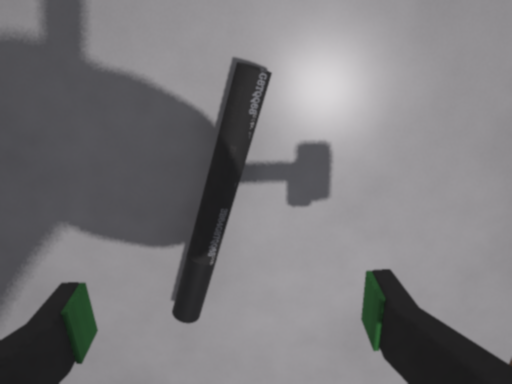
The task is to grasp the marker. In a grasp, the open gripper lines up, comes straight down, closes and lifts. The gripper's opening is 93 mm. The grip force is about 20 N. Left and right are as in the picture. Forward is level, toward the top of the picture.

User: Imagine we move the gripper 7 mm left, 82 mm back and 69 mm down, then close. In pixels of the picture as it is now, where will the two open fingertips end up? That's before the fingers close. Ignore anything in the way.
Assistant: [147, 338] and [304, 331]

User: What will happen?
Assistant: The fingers miss it, and close on air.

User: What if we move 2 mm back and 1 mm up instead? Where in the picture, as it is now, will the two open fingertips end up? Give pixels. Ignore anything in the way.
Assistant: [92, 313] and [362, 302]
